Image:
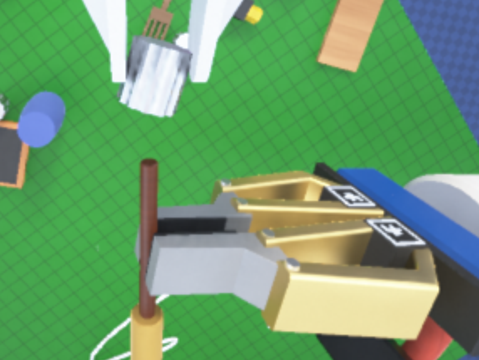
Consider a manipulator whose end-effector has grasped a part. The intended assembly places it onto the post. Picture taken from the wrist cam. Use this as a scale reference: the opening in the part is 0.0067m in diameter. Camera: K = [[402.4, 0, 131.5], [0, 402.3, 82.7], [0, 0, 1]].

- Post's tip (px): (149, 161)
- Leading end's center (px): (145, 104)
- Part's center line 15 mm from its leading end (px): (159, 61)
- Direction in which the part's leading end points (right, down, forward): [-0.27, 0.94, 0.22]
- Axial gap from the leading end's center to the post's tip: 21.3 mm
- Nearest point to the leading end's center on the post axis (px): (150, 103)
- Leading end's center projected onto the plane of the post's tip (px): (145, 162)

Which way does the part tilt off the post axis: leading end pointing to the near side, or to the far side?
Near side

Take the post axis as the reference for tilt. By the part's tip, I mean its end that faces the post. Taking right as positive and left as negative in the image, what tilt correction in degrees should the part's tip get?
16°

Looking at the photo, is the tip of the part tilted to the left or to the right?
To the left.

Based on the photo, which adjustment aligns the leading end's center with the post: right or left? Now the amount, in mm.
1.4 mm right

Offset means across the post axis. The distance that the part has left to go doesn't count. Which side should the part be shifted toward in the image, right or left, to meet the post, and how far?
Right, 1.4 mm
